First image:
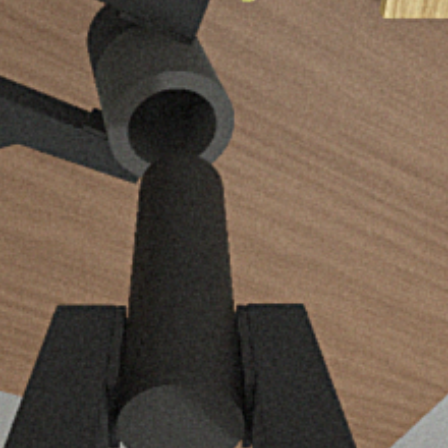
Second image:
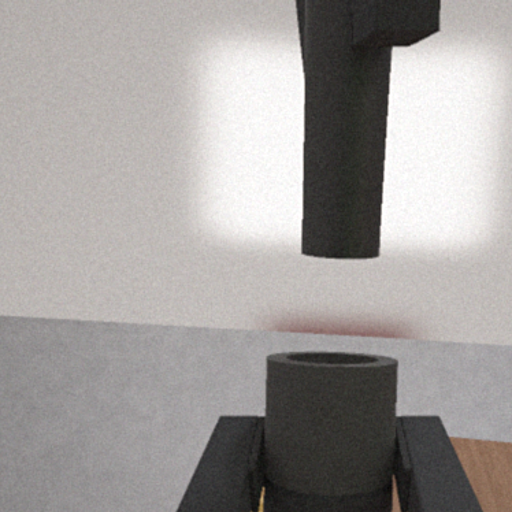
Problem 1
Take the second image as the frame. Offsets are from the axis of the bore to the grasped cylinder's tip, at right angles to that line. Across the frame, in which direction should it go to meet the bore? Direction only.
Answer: left
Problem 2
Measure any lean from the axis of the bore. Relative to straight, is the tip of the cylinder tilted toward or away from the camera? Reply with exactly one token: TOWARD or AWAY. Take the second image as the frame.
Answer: AWAY
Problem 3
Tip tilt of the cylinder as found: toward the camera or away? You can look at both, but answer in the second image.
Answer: As found, the tip is tilted 13° away from the camera.
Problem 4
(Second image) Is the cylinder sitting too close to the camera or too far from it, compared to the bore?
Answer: Too close
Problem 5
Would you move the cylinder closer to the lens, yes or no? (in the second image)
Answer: No
